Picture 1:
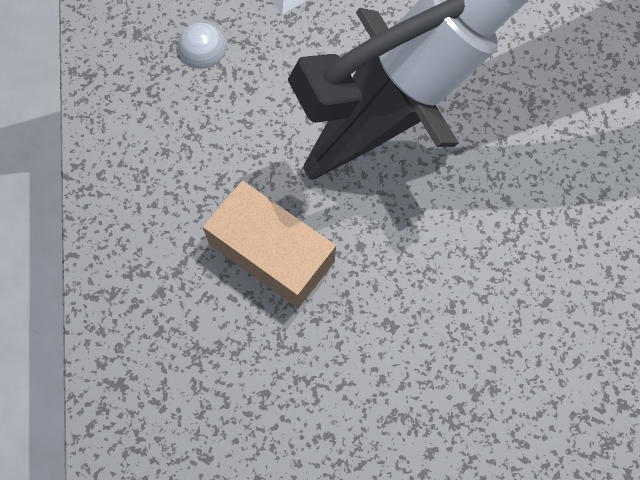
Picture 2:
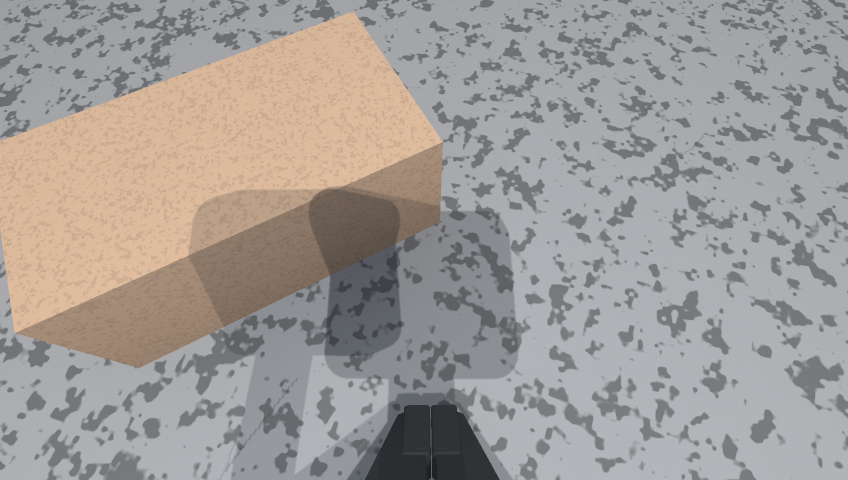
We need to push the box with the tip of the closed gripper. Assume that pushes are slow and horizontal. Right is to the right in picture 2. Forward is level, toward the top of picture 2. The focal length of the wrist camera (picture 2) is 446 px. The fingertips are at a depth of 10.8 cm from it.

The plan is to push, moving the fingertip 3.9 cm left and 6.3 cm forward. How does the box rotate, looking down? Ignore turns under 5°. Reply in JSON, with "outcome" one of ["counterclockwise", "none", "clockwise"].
{"outcome": "counterclockwise"}
